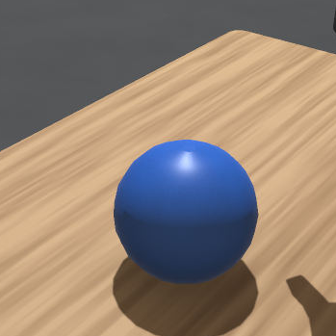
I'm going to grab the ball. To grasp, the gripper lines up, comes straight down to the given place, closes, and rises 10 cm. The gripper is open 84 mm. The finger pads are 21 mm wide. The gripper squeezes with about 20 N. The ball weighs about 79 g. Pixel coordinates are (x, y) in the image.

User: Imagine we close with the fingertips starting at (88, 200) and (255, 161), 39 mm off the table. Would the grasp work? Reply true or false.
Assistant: true
